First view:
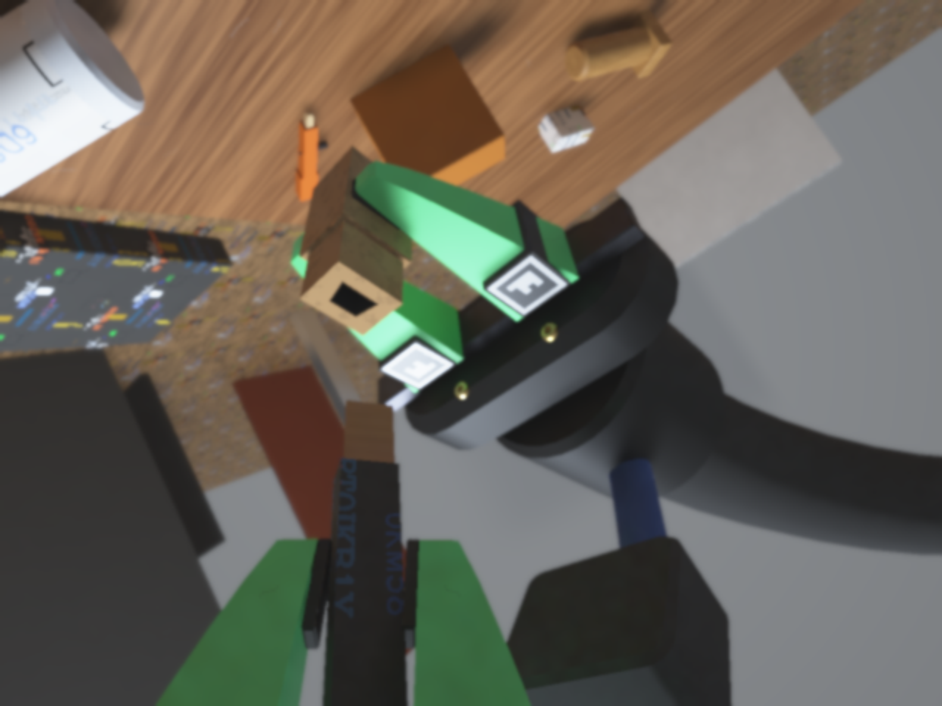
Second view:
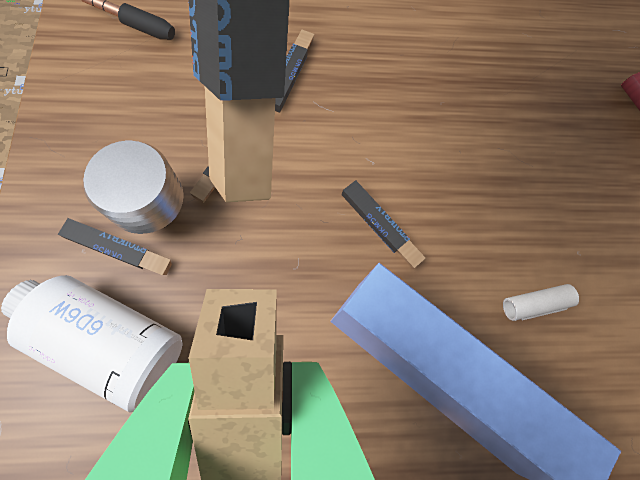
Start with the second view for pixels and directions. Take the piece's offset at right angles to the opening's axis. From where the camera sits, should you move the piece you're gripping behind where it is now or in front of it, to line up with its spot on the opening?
Behind

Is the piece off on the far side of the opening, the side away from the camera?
No

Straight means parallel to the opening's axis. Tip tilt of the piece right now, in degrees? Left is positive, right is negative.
+3°

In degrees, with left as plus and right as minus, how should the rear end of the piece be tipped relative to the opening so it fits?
+3°

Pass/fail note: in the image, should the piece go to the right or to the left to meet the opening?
To the left

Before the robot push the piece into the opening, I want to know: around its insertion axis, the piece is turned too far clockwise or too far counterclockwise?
Too far counterclockwise

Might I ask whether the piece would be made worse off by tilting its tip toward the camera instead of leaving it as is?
No

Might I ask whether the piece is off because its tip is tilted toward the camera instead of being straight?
No

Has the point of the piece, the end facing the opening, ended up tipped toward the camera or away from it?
Away from it
